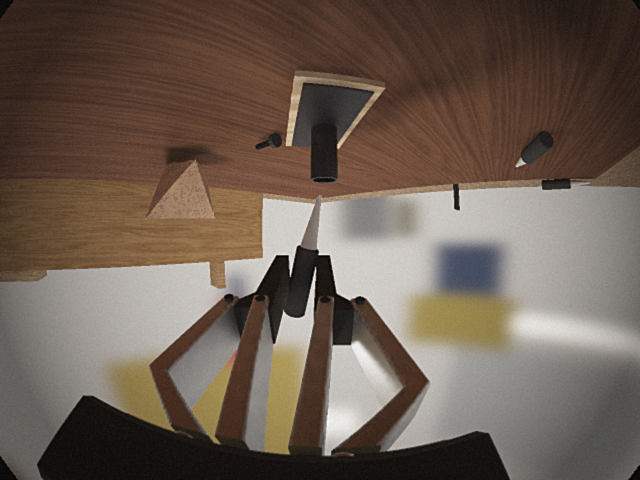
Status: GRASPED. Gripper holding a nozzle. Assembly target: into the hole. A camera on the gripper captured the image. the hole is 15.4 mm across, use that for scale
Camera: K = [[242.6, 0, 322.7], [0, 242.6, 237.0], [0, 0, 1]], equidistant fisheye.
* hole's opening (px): (324, 180)
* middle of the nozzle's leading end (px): (320, 195)
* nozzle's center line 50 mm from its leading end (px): (303, 271)
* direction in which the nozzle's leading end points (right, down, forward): [0.22, -0.97, -0.13]
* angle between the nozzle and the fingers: 79.9°
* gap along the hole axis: 11.3 mm
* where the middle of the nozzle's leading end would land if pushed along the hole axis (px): (320, 177)
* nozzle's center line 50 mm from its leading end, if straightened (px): (320, 275)

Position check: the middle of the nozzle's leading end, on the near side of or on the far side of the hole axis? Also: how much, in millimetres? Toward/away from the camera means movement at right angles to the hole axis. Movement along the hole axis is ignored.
Unclear from this view: somewhere between 10.0 mm to the near side and 3.0 mm to the far side. I'd look again from closer, or from another side.

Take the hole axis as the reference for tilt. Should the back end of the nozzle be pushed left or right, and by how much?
Right, 12.9°

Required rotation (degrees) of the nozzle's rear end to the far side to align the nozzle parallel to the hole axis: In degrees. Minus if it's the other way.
-7.1

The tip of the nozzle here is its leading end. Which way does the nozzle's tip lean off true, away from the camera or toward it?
Toward
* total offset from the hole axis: 8.4 mm
